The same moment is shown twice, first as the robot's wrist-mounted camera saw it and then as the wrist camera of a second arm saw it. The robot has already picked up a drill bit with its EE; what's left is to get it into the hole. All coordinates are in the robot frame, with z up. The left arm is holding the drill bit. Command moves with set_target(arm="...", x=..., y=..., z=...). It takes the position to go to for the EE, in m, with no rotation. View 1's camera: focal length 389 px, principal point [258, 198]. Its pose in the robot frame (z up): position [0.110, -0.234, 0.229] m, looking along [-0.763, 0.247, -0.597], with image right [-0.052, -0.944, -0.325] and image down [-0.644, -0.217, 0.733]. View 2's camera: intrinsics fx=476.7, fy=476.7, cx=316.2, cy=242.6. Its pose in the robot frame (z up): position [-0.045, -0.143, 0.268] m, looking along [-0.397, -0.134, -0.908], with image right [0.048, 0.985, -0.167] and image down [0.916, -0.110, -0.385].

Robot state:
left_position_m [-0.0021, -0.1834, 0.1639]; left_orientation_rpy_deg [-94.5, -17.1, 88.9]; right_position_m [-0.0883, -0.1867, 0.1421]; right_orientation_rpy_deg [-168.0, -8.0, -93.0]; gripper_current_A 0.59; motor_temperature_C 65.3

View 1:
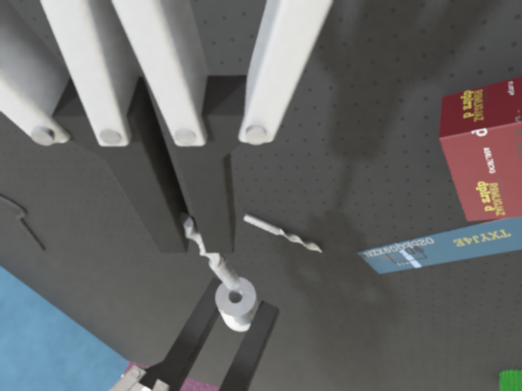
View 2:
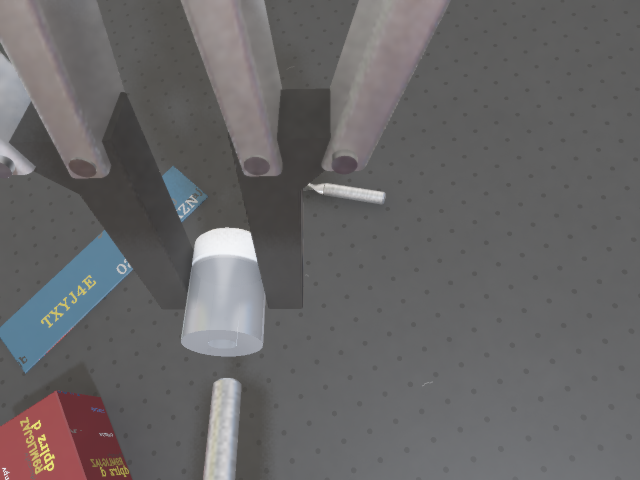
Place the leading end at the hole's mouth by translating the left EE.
set_target(arm="left", x=-0.0112, y=-0.1842, z=0.1662)
